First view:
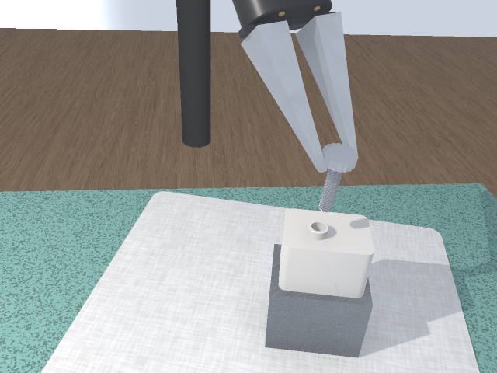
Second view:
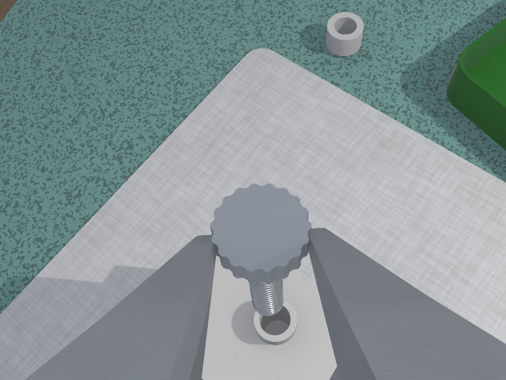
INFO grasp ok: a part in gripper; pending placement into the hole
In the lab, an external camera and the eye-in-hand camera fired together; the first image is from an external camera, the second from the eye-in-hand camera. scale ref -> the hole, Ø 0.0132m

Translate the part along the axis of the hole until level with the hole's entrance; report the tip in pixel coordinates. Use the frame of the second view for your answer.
(270, 313)
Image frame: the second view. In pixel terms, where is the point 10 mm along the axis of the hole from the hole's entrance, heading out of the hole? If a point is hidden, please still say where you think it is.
(273, 314)
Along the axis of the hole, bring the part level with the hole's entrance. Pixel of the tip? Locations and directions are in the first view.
(321, 227)
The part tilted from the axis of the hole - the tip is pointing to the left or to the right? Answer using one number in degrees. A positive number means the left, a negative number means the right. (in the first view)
4
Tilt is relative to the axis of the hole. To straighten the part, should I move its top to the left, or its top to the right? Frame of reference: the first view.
Top to the left
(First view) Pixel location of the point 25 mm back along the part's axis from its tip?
(331, 186)
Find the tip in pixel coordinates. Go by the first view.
(325, 208)
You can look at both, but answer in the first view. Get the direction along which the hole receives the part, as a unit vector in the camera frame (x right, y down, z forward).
[-0.04, 0.84, 0.55]
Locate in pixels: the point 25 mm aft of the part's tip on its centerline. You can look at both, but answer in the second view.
(265, 275)
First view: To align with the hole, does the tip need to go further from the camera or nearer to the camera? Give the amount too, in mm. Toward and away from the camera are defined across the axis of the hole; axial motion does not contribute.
0.5 mm further
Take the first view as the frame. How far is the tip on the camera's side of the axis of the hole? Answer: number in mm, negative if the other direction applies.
0.5
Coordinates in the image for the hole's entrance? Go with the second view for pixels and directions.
(274, 319)
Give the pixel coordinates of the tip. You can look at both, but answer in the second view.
(267, 301)
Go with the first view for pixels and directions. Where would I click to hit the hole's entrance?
(318, 226)
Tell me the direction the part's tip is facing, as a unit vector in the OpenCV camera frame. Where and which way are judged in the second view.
[0.06, 0.54, 0.84]
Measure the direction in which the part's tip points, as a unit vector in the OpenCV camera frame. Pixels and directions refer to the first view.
[-0.09, 0.76, 0.65]
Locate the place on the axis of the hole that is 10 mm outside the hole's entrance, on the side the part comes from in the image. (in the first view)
(320, 217)
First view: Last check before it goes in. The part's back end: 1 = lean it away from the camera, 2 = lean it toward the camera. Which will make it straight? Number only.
1
